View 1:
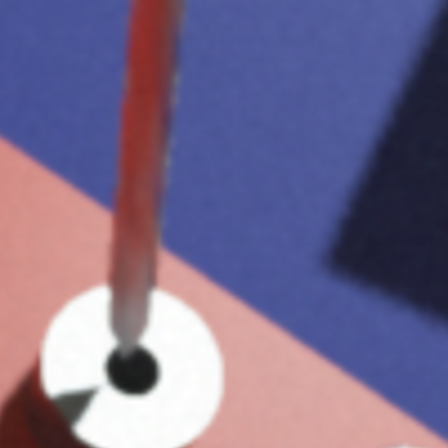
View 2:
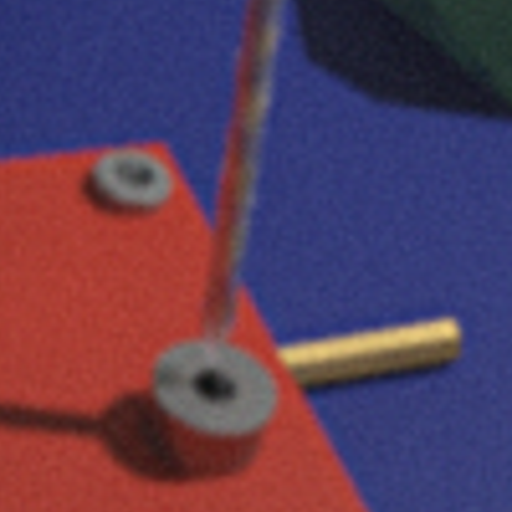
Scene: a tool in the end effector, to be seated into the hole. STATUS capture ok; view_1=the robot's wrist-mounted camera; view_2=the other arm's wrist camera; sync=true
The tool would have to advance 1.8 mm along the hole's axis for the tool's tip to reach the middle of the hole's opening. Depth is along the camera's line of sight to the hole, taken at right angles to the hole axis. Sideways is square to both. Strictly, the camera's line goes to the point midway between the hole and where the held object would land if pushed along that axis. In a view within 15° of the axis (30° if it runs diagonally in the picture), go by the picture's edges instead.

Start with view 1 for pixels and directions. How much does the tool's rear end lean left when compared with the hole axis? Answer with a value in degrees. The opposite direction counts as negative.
12

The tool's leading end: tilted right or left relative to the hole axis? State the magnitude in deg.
Right, 12°

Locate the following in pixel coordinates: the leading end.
(125, 355)

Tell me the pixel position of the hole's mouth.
(132, 370)

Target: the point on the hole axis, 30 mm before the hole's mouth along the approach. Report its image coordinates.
(284, 112)

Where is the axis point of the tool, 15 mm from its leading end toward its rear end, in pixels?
(138, 213)

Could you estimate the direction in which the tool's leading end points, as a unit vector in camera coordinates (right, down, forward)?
[0.03, 0.32, 0.95]

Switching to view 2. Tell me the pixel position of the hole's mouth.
(214, 386)

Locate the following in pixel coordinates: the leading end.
(211, 364)

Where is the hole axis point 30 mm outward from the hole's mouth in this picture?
(314, 96)

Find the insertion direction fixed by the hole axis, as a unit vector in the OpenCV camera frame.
[-0.12, 0.67, 0.73]

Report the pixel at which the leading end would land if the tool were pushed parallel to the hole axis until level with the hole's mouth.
(206, 380)

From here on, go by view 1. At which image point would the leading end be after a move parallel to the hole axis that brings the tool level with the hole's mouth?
(117, 368)

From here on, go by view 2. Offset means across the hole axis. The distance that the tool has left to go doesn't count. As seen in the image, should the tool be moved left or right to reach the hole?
Right

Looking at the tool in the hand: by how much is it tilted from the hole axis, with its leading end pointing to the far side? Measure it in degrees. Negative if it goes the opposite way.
-8

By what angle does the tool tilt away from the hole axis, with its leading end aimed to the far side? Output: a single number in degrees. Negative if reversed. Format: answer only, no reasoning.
-8

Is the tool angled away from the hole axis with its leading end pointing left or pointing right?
Right

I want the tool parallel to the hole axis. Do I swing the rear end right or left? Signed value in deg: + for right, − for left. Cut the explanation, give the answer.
8
